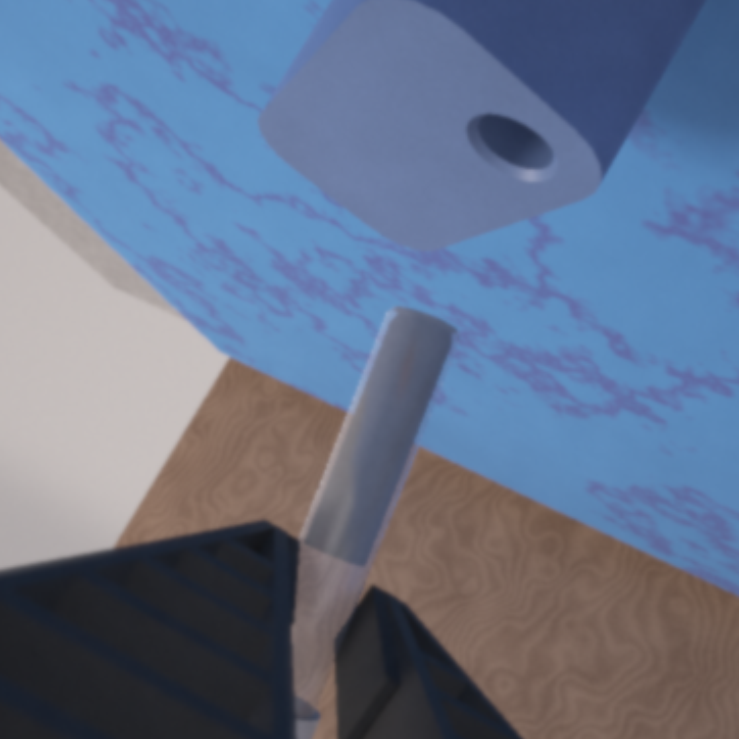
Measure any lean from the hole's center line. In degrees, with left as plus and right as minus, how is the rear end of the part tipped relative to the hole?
-9°

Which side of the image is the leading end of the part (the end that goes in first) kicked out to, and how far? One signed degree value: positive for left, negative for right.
9°

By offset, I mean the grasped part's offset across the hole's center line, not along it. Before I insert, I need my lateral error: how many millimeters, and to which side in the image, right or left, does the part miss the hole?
2 mm, right

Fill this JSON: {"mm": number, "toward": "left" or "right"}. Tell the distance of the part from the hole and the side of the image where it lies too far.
{"mm": 2, "toward": "right"}

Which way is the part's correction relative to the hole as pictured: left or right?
Left

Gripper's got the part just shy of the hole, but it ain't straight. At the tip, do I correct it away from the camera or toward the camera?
Away

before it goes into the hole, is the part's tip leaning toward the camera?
yes
